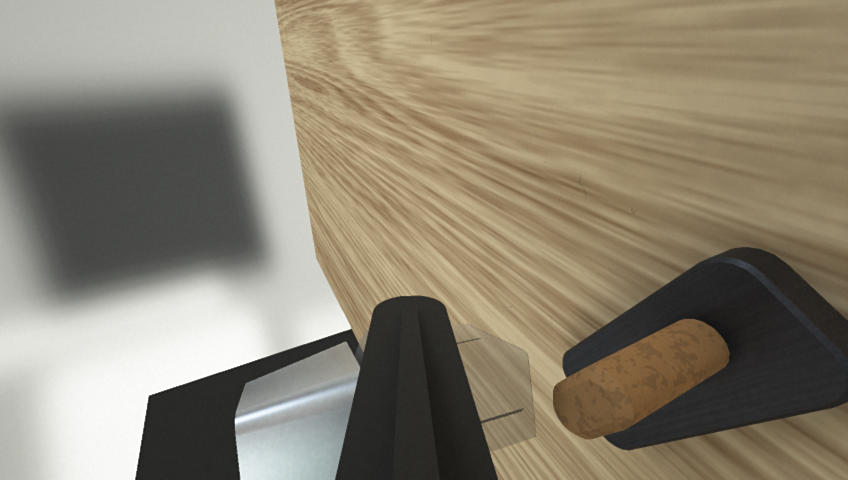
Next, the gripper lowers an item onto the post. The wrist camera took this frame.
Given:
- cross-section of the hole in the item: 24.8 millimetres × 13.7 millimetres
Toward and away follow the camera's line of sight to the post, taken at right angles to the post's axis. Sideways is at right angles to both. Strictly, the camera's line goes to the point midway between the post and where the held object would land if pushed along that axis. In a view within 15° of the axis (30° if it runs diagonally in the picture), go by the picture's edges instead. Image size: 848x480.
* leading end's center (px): (496, 372)
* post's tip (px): (581, 408)
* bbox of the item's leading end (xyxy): [465, 322, 537, 439]
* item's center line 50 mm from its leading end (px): (277, 427)
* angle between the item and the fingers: 73°
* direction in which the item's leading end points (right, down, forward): [0.94, -0.11, 0.32]
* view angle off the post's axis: 55°
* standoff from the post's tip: 6.4 mm
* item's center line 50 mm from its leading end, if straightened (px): (283, 467)
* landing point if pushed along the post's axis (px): (517, 362)
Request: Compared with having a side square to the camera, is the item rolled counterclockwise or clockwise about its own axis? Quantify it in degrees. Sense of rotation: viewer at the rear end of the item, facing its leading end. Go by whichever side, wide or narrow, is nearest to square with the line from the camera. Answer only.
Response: clockwise, 24°
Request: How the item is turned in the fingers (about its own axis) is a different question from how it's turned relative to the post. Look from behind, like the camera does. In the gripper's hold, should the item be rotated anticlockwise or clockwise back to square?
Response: It should be rotated clockwise by 14 degrees.
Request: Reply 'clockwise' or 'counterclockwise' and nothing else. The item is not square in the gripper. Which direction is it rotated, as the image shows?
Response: counterclockwise
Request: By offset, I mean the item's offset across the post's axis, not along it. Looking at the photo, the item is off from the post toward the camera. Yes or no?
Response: No
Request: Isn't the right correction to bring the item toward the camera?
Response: Yes
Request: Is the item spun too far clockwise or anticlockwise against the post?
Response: clockwise
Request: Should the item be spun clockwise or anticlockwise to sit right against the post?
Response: anticlockwise
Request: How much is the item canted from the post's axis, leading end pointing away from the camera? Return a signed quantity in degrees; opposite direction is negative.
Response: 0
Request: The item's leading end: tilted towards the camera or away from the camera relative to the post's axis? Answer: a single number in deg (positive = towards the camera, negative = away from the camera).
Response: 0
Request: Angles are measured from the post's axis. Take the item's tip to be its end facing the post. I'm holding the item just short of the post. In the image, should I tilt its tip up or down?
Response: Up
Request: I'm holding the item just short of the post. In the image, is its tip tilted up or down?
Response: Down
